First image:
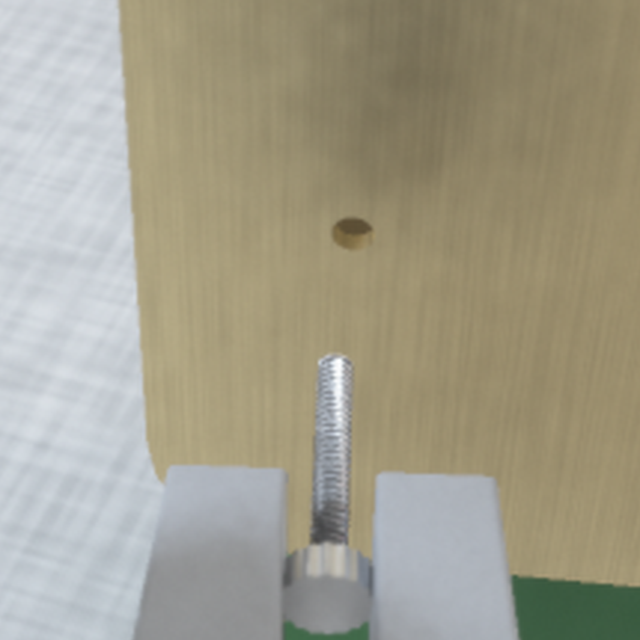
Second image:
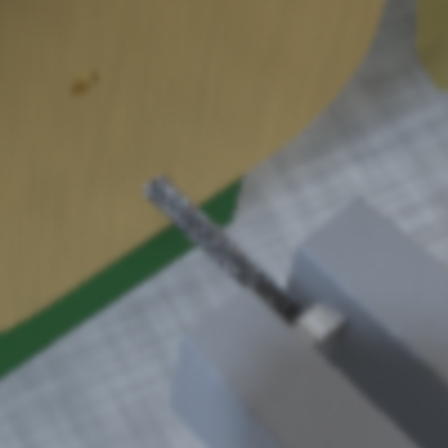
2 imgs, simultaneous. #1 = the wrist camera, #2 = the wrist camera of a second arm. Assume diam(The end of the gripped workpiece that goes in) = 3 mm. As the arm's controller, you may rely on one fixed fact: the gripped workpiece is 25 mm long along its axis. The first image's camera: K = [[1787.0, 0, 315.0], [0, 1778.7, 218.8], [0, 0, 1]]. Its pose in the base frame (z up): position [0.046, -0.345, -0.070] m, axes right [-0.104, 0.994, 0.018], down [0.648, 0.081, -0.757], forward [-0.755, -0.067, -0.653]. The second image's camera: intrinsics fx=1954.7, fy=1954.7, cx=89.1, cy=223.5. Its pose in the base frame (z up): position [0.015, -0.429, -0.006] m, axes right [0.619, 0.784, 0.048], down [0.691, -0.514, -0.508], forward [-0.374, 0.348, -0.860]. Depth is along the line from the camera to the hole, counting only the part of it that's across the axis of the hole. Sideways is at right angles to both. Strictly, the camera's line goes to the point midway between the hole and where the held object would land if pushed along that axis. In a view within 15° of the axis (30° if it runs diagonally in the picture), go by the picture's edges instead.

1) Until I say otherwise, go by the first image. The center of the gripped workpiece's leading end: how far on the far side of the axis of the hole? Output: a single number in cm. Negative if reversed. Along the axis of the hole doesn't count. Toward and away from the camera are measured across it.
0.44
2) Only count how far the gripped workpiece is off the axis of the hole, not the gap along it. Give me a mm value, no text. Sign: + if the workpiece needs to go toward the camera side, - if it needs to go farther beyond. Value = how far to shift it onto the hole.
4.4
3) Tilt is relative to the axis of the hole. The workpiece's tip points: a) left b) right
a
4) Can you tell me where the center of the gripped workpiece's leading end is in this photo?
(335, 364)
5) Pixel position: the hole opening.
(352, 234)
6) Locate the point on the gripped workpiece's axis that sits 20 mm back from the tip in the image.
(328, 554)
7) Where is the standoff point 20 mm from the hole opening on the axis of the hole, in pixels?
(330, 400)
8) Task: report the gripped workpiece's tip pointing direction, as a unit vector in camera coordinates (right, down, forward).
[0.03, -0.65, 0.76]
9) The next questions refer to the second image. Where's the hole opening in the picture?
(85, 82)
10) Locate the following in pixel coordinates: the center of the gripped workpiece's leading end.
(152, 184)
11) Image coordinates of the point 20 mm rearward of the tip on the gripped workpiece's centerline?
(290, 314)
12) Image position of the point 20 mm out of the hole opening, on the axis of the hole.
(210, 216)
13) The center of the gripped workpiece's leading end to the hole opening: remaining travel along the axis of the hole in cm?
1.18 cm
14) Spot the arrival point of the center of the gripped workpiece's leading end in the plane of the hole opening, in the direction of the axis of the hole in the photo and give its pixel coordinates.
(81, 107)
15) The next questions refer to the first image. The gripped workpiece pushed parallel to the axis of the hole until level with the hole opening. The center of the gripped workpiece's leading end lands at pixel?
(348, 270)
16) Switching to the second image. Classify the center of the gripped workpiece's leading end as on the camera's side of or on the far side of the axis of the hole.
far side
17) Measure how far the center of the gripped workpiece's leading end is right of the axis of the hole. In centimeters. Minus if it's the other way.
-0.21
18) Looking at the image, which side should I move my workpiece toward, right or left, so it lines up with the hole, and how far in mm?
Right, 2.1 mm
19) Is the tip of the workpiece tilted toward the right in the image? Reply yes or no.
no
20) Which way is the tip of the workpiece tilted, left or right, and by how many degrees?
Left, 4 degrees
